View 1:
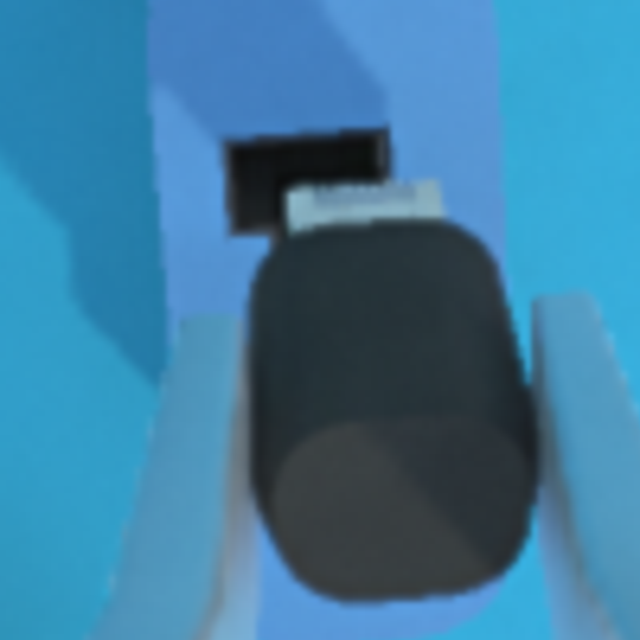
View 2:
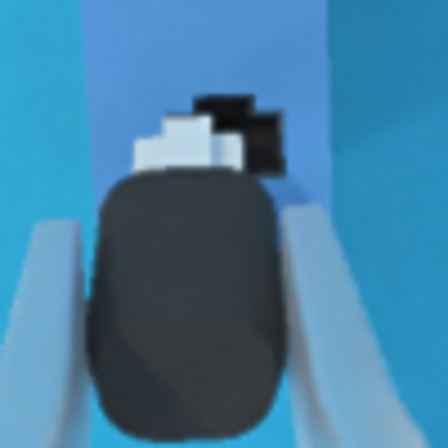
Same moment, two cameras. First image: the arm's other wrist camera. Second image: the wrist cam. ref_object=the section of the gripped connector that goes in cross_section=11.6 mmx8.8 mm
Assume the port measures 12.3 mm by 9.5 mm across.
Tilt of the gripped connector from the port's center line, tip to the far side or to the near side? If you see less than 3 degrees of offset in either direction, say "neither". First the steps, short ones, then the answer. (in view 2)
Tip at (189, 162)
30 mm back along its center line: (187, 306)
If it were straight, that would be at (187, 306)
The difference has a component of 0.2 px to the near side
At about 9.38 px/mm, that's 0.2 / 9.38 = 0.0 mm
Its tail end leans asin(0.0 / 30) = 0° that way
=> neither
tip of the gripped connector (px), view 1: (364, 223)
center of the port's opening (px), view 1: (308, 182)
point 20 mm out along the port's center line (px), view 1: (317, 292)
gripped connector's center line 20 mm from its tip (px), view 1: (380, 341)
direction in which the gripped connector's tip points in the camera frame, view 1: [-0.08, -0.26, 0.96]
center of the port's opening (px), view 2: (226, 146)
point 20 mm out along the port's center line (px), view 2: (228, 231)
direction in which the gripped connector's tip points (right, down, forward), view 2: [0.00, -0.30, 0.95]
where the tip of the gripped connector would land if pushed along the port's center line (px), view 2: (190, 138)
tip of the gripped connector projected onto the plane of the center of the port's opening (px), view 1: (360, 192)
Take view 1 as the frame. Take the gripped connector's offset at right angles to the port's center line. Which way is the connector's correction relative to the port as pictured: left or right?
Left
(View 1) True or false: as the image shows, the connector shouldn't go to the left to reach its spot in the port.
False
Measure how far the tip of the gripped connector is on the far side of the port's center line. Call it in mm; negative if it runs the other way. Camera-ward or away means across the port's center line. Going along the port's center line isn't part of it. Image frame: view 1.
+1.4
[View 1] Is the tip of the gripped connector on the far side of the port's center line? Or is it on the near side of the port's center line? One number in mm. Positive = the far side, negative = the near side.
+1.4
